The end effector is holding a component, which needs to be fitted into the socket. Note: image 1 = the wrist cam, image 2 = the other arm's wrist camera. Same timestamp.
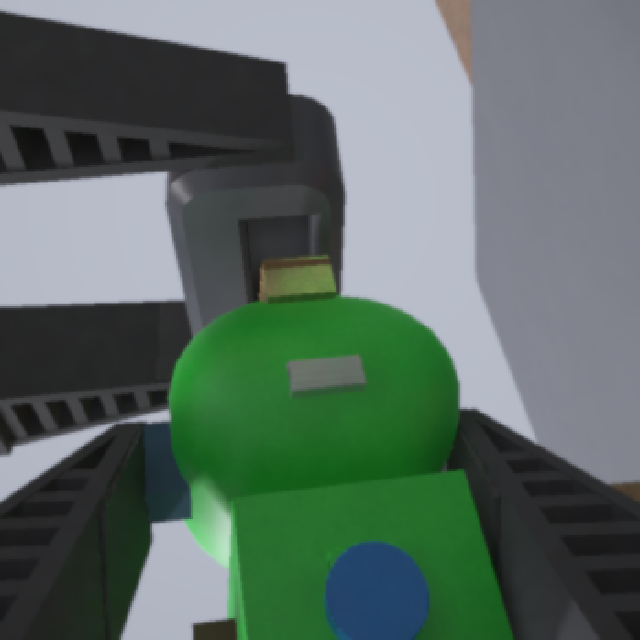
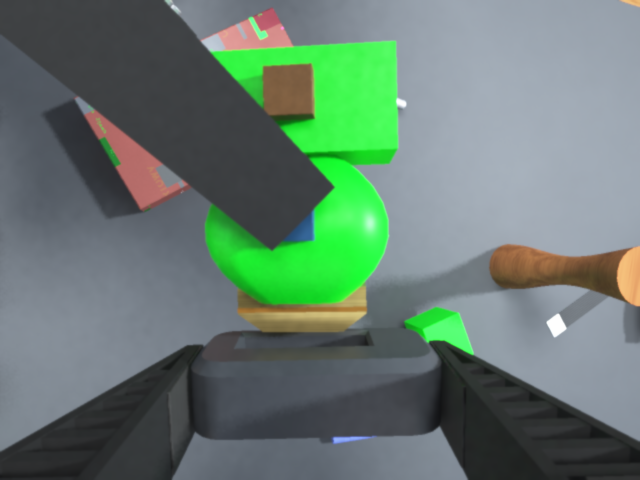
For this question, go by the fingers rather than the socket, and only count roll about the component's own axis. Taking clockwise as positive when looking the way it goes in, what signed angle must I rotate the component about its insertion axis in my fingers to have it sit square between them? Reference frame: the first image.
-5°
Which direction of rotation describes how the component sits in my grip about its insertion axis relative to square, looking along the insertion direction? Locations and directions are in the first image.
Clockwise
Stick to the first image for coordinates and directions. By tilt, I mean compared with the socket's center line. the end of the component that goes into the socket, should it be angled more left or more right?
right
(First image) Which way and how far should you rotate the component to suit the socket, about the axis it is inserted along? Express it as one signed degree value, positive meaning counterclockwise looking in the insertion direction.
+5°
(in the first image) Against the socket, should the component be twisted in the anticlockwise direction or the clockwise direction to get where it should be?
anticlockwise
